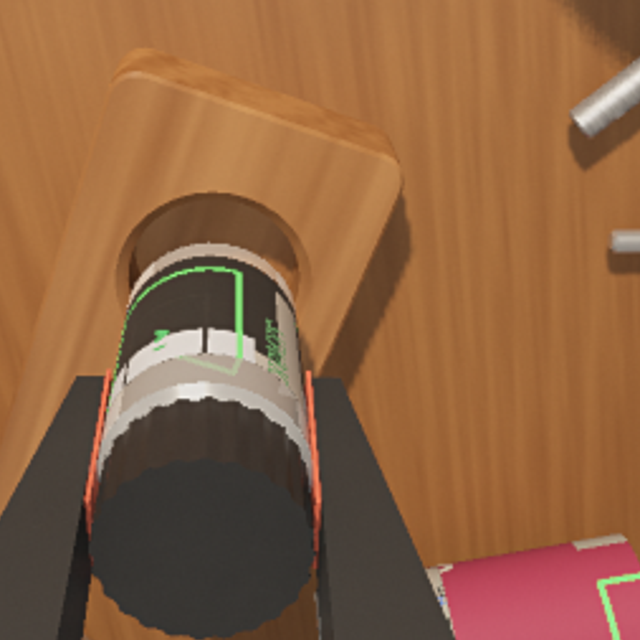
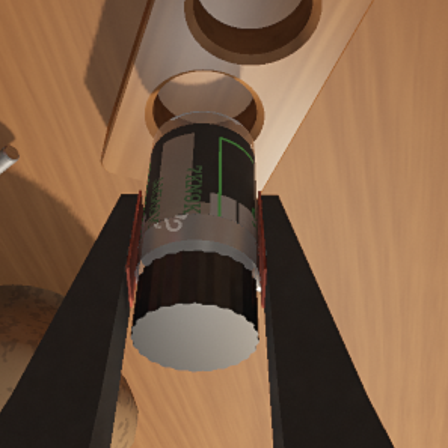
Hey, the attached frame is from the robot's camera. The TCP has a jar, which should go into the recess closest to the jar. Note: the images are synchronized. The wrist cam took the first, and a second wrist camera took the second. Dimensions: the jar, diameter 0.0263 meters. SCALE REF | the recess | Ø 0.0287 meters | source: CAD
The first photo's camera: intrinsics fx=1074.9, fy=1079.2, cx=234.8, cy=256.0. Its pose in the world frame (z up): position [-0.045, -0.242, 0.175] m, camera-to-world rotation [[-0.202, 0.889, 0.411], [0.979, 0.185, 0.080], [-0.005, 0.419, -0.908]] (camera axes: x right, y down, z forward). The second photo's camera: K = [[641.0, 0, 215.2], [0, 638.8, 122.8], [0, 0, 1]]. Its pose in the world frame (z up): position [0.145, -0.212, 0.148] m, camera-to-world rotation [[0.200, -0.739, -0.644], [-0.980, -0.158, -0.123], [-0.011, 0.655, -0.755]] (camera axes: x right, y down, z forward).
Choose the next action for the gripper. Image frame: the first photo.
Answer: It's lined up and straight, so push it straight in.
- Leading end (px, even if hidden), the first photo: x=211, y=314
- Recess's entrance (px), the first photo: x=213, y=284
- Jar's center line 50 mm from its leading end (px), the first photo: x=203, y=519
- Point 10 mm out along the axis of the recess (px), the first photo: x=212, y=312
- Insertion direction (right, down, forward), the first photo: [0.00, -0.42, 0.91]
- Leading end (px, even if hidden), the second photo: x=203, y=144
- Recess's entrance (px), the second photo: x=204, y=118
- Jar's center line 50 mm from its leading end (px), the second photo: x=195, y=314
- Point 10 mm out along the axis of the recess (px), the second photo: x=203, y=142
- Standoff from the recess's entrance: 10.7 mm
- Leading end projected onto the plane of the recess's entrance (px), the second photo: x=204, y=118
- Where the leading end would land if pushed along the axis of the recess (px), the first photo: x=213, y=284
